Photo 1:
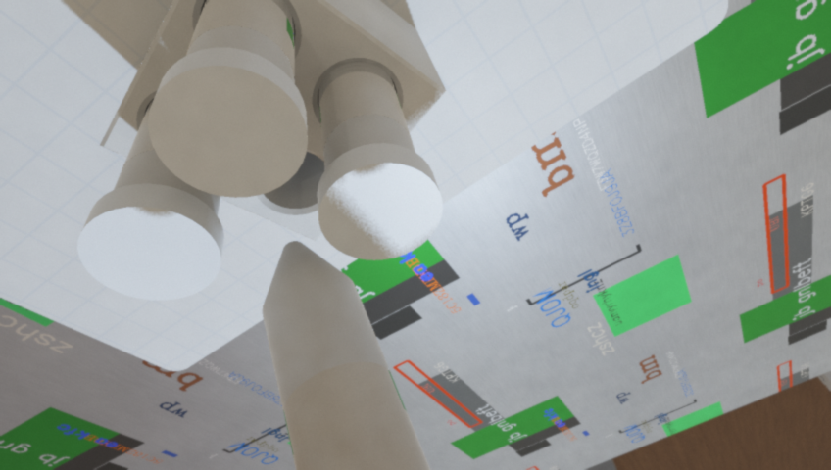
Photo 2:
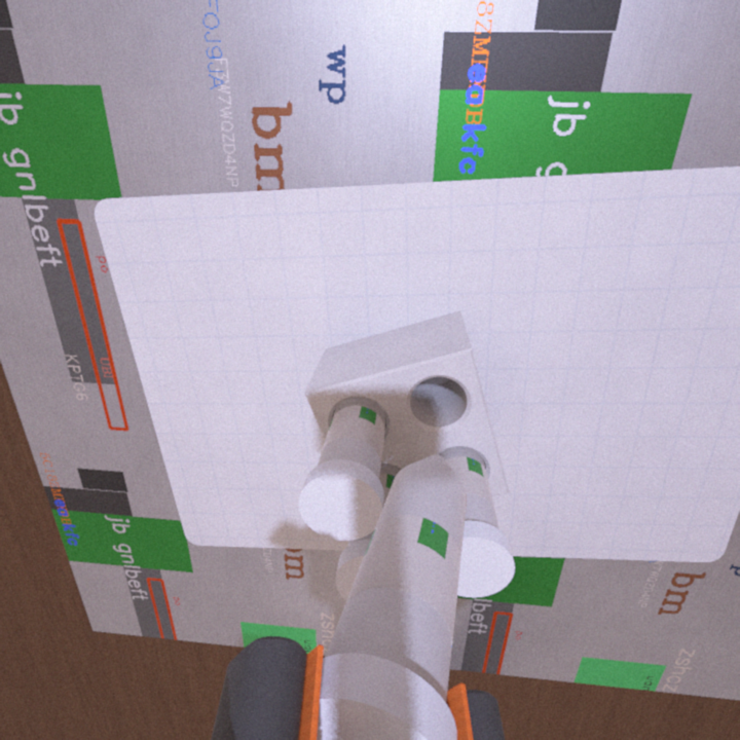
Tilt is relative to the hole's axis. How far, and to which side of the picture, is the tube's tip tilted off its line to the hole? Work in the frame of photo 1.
11.1° to the left
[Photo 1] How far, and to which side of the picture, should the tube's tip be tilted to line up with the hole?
11.1° to the right
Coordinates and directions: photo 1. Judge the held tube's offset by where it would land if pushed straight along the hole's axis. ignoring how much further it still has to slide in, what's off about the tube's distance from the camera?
it's too close
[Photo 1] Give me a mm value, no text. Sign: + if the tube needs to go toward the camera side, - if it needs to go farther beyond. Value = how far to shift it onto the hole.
-4.8
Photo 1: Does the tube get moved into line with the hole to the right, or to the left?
right
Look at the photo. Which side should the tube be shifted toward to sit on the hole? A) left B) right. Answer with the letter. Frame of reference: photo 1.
B
